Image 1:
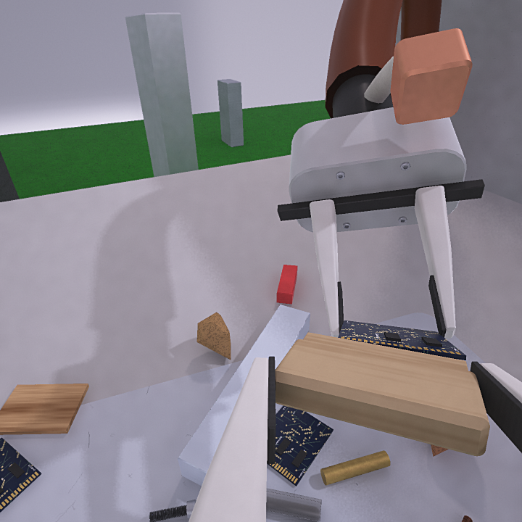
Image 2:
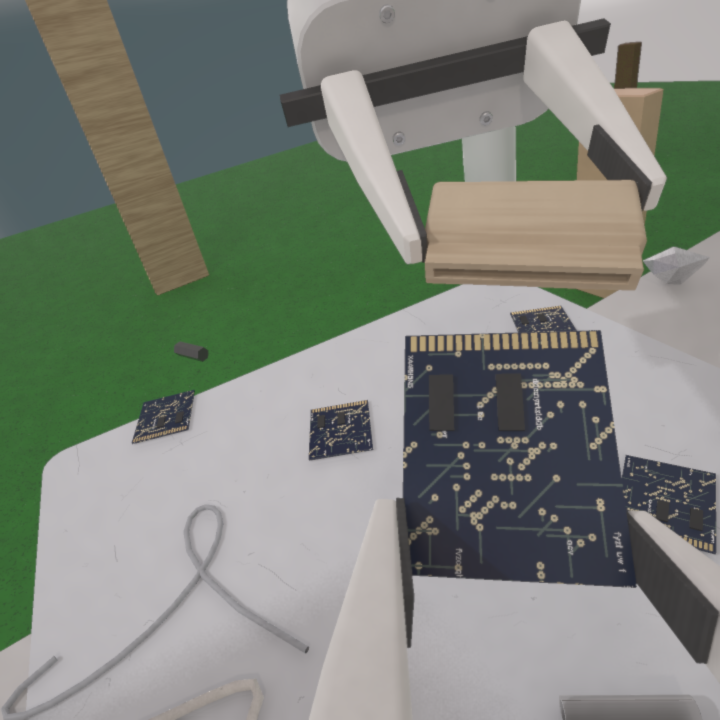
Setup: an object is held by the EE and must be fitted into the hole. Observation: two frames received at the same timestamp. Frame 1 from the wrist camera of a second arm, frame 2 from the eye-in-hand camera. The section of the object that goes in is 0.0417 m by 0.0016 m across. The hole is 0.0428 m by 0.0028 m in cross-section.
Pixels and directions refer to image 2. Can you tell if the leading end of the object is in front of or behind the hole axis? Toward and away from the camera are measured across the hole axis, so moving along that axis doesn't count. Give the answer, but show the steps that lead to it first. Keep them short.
Image 2: leading end at (499, 334), hole at (527, 276)
Image 1: leading end at (399, 348), hole at (379, 355)
Let g be the gap along the axis, d the offset away from image 2's camera, and s the offset to the right in image 2
s ≈ -5.5 mm
In image 2 it looks 12.4 mm out along the axis: 0.7 g + 0.72 d + 0.02 s = 12.4
In image 1 it looks 3.9 mm out along the axis: 0.45 g - 0.89 d - 0.03 s = 3.9
Solving: g = 14.6 mm, d = 3.2 mm
Answer: behind
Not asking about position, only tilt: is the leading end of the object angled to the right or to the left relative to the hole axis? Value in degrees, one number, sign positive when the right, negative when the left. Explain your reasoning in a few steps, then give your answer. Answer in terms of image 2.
Leading end at (499, 334)
50 mm back along its center line: (513, 579)
If it were straight, that would be at (485, 566)
The difference has a component of 28.7 px to the right
At about 5.97 px/mm, that's 28.7 / 5.97 = 4.8 mm
Its tail end leans asin(4.8 / 50) = 6° that way, so its leading end points to the left
Answer: -6
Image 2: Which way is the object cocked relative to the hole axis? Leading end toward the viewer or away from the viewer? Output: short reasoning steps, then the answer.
If it were straight, the object would be seen about 51° from end-on
It's seen about 66° from end-on
Its tail end leans 66 - 51 = 15° away from the viewer, so its leading end points toward the viewer
Answer: toward
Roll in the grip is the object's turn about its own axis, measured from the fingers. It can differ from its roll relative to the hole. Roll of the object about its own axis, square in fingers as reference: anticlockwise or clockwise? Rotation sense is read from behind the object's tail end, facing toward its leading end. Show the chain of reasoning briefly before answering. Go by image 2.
Across its leading end, its midline runs from (406, 336) to (598, 331)
Square in the fingers, that would run from (406, 330) to (593, 337)
So it's rolled about 10° anticlockwise
Answer: anticlockwise
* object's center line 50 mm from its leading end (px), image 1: (388, 327)
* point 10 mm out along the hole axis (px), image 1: (382, 341)
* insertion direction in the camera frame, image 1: [-0.38, 0.22, -0.90]
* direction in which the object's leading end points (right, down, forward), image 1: [-0.26, -0.03, -0.96]
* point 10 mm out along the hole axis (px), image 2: (526, 308)
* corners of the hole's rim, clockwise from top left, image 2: (433, 268), (631, 274), (628, 284), (433, 277)
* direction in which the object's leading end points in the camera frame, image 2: [0.05, -0.93, 0.36]
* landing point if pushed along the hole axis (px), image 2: (502, 286)
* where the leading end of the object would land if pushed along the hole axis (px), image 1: (396, 369)
